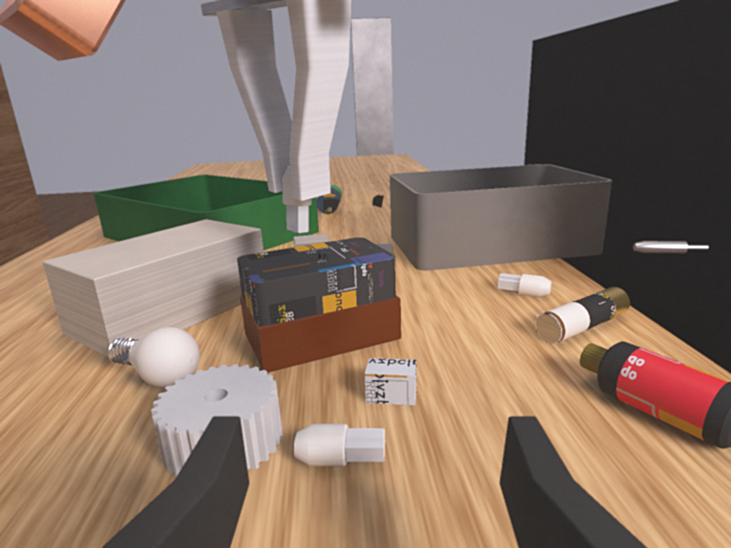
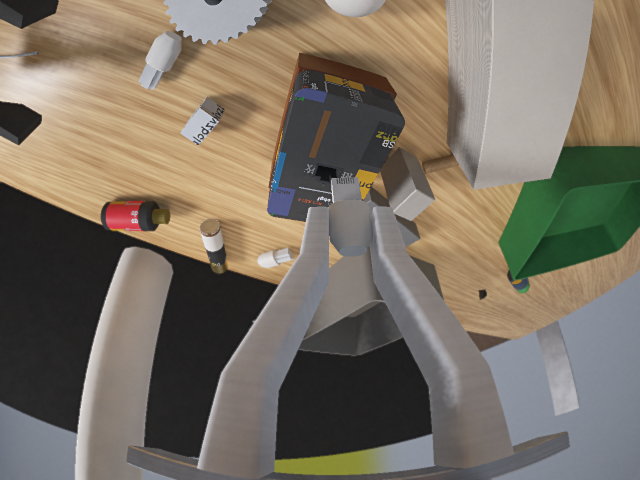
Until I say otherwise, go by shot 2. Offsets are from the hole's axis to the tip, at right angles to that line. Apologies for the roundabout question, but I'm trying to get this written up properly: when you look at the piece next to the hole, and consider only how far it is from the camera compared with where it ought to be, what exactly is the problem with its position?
It's too close to the camera

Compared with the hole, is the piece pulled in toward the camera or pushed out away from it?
Pulled in

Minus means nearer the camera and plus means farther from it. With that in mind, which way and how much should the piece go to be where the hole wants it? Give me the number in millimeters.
+6.0 mm

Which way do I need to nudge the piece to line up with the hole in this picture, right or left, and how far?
Left, 7.2 mm

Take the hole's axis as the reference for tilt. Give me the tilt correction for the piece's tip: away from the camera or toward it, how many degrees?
Away from the camera, 6°

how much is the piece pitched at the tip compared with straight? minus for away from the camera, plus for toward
+6°

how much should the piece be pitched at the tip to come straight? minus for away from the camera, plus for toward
-6°

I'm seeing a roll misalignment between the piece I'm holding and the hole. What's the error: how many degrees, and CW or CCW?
18° CCW

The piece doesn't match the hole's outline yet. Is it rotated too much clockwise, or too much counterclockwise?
It's rotated too much counterclockwise.
